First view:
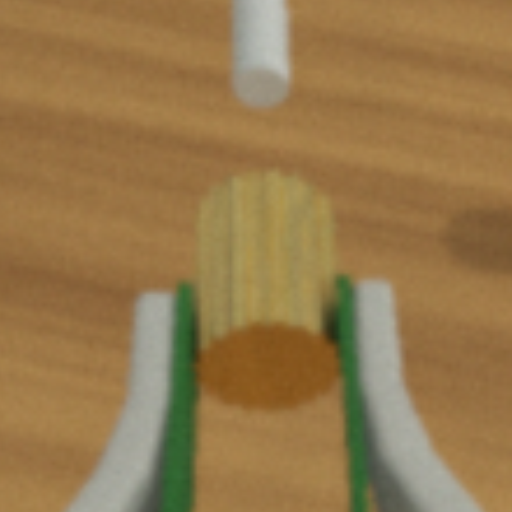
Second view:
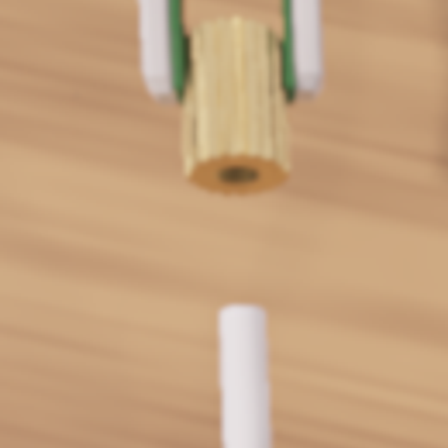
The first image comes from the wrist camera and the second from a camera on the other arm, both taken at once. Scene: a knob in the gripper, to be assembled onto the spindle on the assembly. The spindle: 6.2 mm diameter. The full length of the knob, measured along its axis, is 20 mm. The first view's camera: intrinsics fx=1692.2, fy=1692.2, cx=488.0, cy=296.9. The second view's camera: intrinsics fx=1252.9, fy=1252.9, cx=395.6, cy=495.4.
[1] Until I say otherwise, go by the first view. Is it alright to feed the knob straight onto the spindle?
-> Yes. It's lined up and straight, so push it straight on.
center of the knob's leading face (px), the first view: (264, 219)
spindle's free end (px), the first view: (261, 87)
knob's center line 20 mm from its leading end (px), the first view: (268, 367)
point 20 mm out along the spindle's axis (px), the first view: (264, 215)
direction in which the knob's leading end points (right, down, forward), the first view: [-0.10, -0.76, 0.64]
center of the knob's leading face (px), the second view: (237, 175)
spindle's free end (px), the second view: (242, 313)
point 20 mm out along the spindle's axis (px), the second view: (238, 179)
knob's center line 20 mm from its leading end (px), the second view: (233, 46)
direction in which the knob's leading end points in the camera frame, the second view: [0.06, 0.98, -0.18]
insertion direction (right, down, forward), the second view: [0.06, 0.98, -0.18]
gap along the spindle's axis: 21 mm
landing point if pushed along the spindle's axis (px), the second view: (242, 313)
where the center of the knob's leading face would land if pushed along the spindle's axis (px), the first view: (261, 87)
